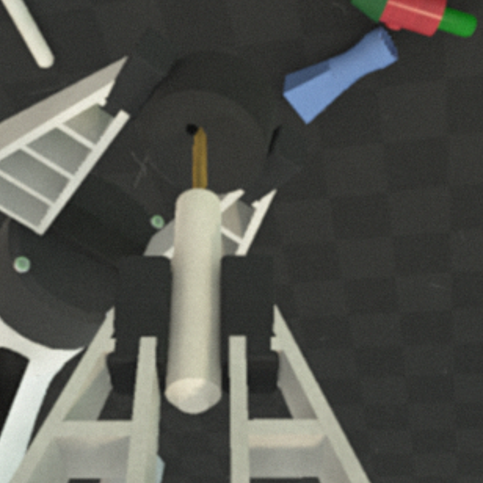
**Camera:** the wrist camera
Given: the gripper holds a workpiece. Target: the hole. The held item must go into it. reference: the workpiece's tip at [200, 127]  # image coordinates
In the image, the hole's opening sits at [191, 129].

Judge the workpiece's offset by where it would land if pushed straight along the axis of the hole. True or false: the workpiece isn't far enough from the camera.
True
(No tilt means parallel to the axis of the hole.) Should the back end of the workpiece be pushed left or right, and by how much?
Left, 10.9°
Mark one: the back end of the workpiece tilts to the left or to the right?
right
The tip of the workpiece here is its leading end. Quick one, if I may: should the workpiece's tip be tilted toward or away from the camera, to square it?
Toward
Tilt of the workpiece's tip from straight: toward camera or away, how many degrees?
Away, 3.6°
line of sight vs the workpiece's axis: 36.3°
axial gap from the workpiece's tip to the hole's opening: 0.2 mm
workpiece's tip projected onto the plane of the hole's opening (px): [200, 126]
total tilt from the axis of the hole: 11.5°
